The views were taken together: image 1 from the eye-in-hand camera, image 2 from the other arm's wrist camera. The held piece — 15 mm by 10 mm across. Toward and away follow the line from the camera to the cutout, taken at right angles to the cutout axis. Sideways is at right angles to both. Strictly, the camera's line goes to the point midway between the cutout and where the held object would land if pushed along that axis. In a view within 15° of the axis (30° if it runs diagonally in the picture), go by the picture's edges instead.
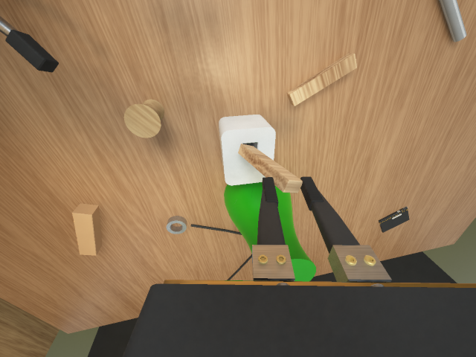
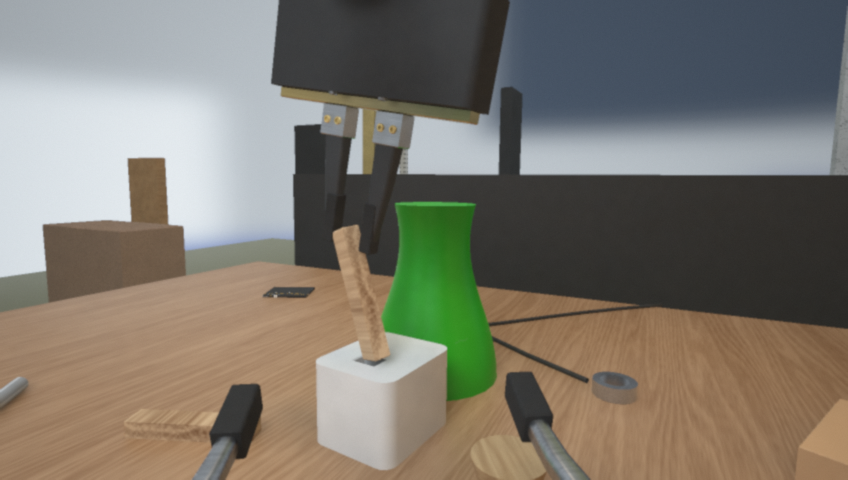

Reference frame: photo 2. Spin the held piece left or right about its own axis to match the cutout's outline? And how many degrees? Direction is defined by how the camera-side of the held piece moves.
Right, 23 degrees
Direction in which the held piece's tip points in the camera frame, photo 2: [0.25, 0.97, -0.04]
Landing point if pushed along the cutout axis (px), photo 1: (244, 148)
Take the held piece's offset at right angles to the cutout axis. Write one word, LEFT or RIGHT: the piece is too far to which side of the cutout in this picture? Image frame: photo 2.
RIGHT
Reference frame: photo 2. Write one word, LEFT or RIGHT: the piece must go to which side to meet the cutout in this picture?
LEFT
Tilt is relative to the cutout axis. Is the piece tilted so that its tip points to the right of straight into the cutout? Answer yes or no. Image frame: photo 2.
yes
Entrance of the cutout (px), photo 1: (250, 147)
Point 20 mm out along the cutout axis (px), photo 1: (254, 156)
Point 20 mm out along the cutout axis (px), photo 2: (368, 326)
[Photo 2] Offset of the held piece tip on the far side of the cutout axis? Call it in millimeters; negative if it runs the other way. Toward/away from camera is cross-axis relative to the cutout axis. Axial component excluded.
-3.7
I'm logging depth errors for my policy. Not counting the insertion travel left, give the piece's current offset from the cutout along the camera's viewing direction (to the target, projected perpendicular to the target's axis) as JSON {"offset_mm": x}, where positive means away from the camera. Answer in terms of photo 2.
{"offset_mm": -3.7}
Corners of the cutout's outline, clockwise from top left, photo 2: (352, 360), (364, 354), (385, 360), (373, 366)
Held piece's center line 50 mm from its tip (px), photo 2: (355, 271)
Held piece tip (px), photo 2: (376, 357)
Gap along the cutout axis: 2.5 mm
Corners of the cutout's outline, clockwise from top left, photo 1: (243, 143), (257, 142), (257, 151), (243, 153)
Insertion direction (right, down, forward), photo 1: [-0.15, -0.54, 0.83]
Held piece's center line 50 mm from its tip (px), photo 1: (273, 171)
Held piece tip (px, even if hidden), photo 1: (245, 149)
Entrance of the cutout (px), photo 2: (369, 360)
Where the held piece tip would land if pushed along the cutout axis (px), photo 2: (376, 362)
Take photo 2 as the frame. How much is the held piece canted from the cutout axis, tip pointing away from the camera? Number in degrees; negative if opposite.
-10
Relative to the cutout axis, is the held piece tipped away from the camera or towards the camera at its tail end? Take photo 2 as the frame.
Away
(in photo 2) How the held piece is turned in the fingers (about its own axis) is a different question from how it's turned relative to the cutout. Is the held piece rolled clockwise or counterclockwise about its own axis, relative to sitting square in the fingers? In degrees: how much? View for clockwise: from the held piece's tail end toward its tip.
Clockwise, 22 degrees
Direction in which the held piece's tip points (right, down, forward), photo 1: [-0.43, -0.47, 0.77]
